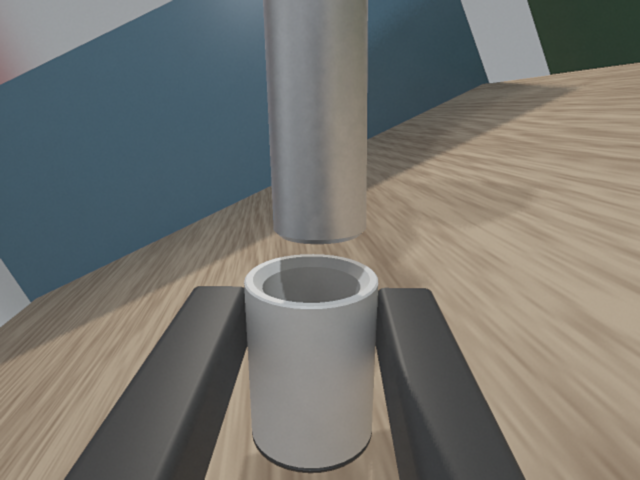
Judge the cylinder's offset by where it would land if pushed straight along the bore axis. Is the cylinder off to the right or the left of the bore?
It's off to the right.
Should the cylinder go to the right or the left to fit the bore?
It should go to the left.
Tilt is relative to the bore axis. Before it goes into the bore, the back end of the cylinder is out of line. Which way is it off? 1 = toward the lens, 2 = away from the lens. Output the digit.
2
